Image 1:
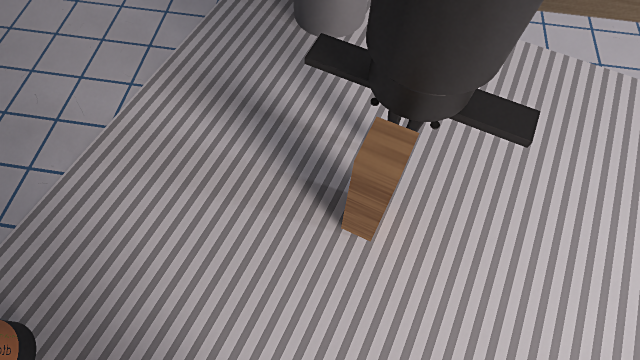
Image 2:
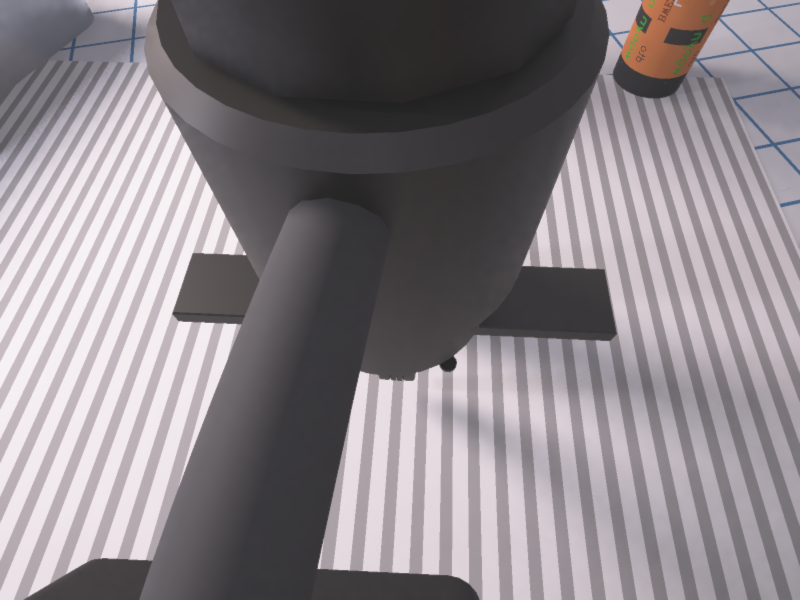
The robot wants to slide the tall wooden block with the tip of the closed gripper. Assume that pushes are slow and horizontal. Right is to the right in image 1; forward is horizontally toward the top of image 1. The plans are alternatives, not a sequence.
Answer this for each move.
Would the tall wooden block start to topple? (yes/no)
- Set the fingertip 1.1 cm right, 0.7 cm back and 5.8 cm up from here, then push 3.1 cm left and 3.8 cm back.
yes
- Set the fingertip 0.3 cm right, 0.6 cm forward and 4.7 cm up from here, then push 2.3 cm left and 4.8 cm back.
yes
